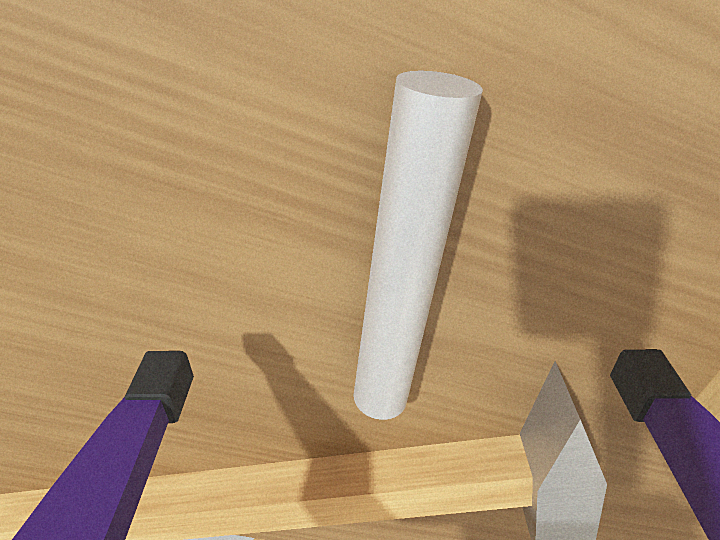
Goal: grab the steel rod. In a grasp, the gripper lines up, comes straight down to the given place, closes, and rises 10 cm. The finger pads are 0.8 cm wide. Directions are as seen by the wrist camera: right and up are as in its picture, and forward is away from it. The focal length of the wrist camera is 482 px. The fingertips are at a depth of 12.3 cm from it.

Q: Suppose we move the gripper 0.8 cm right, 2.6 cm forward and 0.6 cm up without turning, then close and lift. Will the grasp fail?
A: No.

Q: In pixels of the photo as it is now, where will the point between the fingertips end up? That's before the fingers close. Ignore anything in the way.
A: (420, 328)

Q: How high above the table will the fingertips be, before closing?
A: 0.8 cm
